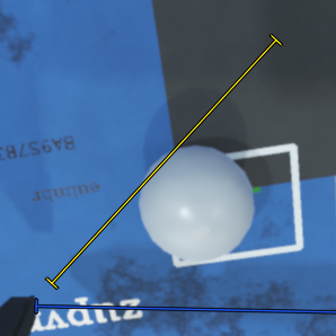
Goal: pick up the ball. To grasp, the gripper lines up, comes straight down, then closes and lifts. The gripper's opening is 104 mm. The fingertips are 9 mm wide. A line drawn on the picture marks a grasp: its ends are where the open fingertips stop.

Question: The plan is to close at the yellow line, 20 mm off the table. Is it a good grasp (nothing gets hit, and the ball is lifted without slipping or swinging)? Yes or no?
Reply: No
